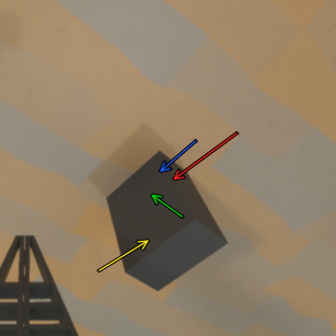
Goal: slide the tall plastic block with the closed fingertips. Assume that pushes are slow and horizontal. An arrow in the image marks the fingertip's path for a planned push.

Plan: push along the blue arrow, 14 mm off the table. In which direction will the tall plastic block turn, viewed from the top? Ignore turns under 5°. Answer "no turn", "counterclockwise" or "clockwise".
counterclockwise
